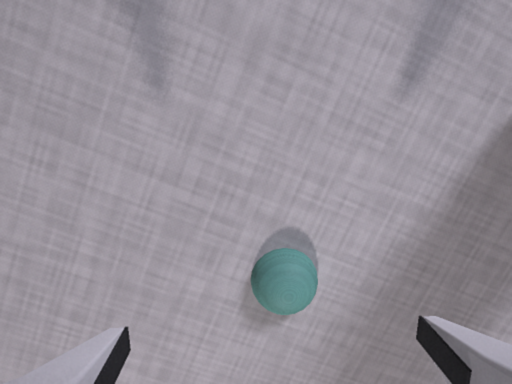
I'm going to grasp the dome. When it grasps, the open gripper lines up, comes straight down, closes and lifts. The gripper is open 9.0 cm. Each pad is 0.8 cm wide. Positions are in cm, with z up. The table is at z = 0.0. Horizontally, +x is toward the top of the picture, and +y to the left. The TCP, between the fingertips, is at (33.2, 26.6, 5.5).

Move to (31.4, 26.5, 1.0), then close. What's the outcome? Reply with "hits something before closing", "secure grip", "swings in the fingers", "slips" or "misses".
slips

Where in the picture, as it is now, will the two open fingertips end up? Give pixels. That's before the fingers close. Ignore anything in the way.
(168, 306) and (361, 300)

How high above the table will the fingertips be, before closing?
1.0 cm

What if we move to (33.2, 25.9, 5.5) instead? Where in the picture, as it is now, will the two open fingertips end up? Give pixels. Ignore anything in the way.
(151, 337) and (436, 326)

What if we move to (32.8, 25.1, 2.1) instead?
(194, 290) and (405, 283)

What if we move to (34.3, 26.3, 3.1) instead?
(158, 269) and (395, 263)

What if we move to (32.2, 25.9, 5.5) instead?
(155, 364) and (433, 352)

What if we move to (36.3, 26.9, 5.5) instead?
(108, 243) and (418, 235)

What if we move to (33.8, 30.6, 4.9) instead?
(4, 312) and (288, 302)
